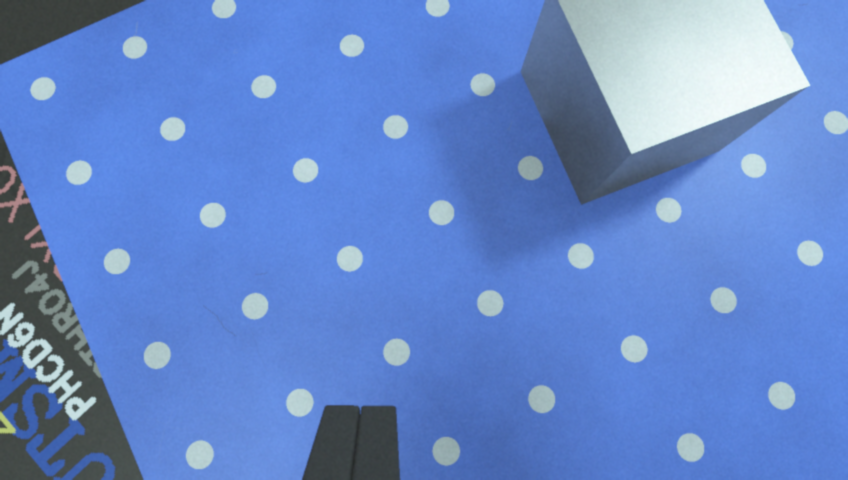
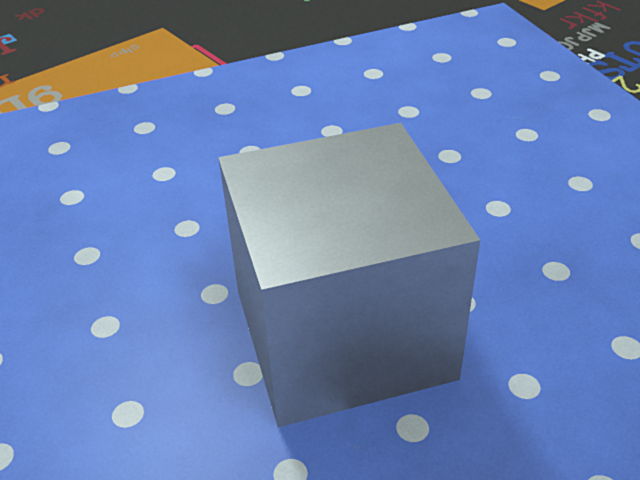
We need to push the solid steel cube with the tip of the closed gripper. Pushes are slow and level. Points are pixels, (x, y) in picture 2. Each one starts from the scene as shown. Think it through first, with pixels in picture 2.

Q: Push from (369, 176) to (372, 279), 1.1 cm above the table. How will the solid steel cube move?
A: Center of mass: (341, 270)
Looking along the push, its line passes 1.0 cm left of the center of mass.
Pushing on the left turns it clockwise.
Answer: It slides, and turns clockwise by about 25° (seen from above).

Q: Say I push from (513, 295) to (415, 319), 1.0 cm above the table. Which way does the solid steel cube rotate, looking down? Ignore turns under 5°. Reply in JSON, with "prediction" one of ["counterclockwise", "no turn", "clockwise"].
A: Center of mass: (341, 270)
Looking along the push, its line passes 1.0 cm left of the center of mass.
Pushing on the left turns it clockwise.
Answer: {"prediction": "clockwise"}
